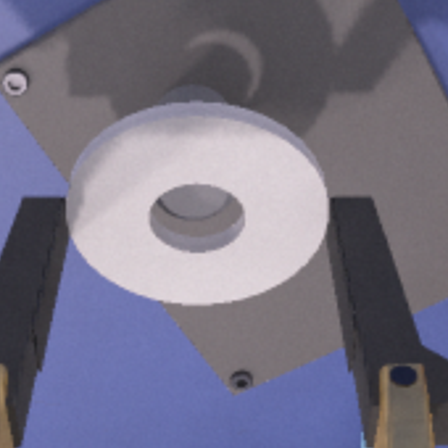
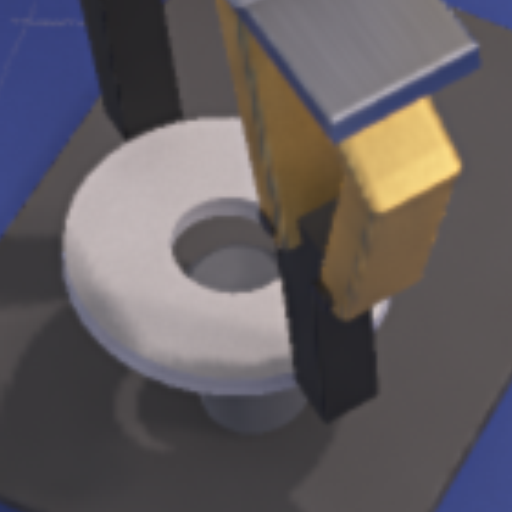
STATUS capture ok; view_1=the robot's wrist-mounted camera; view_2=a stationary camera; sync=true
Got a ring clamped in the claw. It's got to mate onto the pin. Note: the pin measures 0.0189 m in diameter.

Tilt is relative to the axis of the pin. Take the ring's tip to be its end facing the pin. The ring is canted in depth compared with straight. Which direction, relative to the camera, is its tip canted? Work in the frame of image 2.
Toward the camera
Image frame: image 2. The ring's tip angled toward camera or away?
toward
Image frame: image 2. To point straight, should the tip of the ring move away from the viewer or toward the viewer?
away
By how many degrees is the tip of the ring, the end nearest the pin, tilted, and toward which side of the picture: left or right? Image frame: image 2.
11° to the left
